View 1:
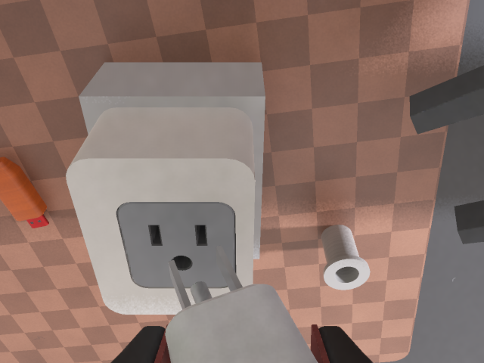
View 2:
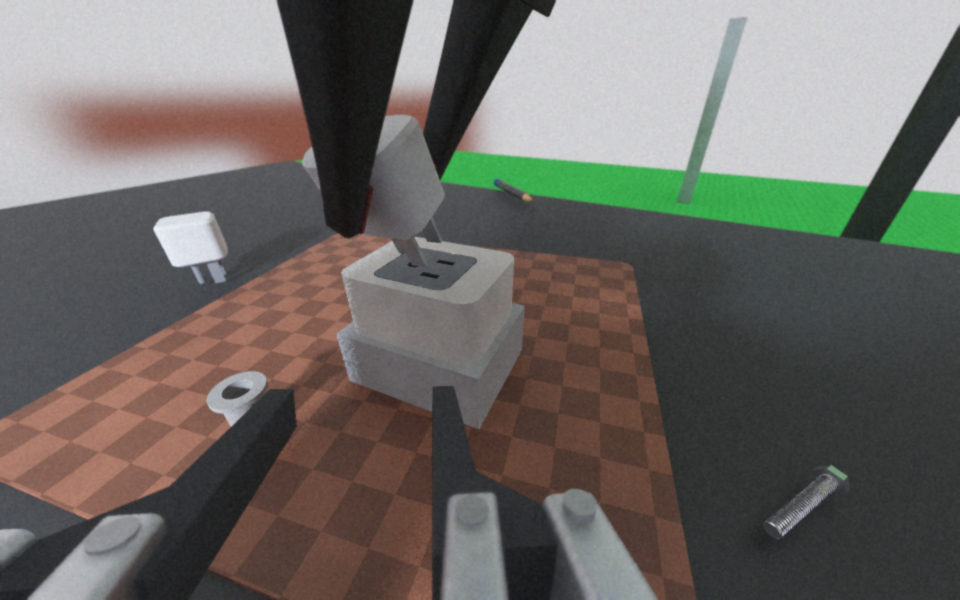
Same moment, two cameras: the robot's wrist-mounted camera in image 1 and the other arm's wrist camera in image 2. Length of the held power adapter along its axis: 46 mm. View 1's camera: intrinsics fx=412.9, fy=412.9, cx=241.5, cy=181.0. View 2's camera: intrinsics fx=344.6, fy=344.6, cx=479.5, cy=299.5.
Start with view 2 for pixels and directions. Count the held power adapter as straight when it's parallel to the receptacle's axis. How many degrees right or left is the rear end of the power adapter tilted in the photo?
16° left.

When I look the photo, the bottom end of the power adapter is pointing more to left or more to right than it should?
right

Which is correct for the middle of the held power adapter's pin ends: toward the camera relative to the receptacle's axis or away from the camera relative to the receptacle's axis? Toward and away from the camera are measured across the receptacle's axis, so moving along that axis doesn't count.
toward

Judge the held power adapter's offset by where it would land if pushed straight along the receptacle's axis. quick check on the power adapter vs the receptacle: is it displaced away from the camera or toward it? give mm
toward the camera, 4 mm

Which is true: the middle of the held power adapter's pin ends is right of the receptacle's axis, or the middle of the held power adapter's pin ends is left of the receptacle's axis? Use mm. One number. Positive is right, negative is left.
-3

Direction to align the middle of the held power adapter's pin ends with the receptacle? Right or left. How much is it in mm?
right, 3 mm

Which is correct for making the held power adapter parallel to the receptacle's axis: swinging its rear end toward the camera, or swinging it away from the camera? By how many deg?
away, 17°

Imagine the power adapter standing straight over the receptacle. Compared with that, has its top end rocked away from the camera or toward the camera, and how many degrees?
Toward the camera, 17 degrees.
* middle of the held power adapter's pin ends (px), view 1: (196, 272)
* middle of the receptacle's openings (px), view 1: (179, 248)
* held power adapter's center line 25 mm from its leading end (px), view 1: (231, 355)
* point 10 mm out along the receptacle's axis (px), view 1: (175, 275)
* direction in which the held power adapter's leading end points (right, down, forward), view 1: [-0.39, -0.59, 0.71]
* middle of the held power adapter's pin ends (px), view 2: (416, 252)
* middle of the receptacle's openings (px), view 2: (427, 266)
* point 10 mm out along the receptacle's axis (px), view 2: (424, 243)
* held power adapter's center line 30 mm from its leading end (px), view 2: (382, 185)
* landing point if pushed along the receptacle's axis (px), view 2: (419, 271)
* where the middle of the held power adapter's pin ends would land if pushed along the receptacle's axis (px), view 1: (199, 249)
